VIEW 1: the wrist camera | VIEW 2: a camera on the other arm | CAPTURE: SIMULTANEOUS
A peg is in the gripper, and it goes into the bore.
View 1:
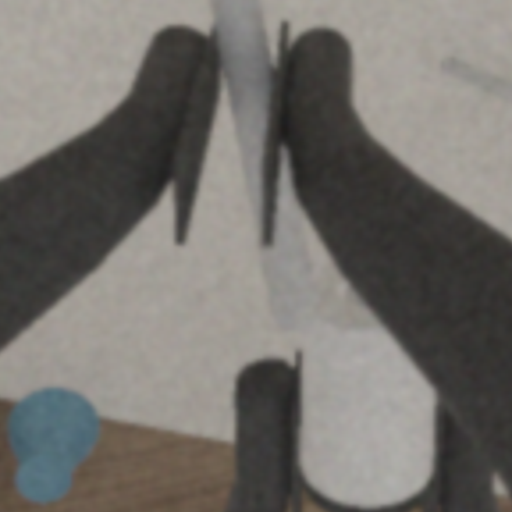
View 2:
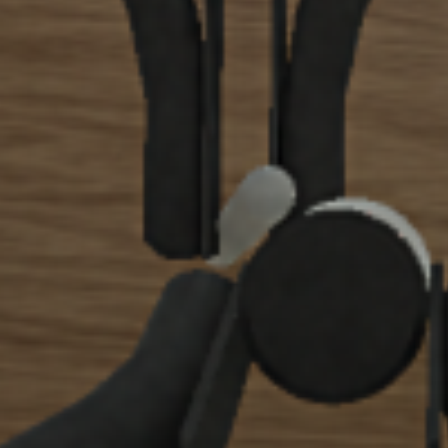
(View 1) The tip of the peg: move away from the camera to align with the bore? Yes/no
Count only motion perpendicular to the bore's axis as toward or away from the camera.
Yes
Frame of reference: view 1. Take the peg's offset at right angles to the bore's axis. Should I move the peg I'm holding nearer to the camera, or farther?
I should move it farther.
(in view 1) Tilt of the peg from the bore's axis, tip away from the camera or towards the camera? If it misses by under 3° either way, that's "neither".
Towards
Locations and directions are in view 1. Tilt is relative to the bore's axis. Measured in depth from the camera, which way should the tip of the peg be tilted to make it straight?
Away from the camera
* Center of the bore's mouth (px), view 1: (370, 290)
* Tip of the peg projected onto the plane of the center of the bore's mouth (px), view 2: (270, 190)
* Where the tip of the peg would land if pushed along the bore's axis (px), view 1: (300, 332)
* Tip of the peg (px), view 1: (300, 330)
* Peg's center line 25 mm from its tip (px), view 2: (247, 217)
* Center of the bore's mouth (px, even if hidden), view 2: (351, 280)
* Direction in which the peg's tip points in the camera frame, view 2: [0.21, -0.26, -0.94]
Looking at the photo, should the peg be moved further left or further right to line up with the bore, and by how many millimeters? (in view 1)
Further right, 8.0 mm
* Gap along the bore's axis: 0.3 mm
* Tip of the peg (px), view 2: (270, 190)
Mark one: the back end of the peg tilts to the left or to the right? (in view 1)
left
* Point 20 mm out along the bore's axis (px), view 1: (374, 131)
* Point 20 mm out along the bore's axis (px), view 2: (362, 265)
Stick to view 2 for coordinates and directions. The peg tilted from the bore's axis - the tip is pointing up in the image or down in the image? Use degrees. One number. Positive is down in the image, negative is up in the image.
-9
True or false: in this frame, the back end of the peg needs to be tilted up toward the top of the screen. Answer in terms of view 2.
True
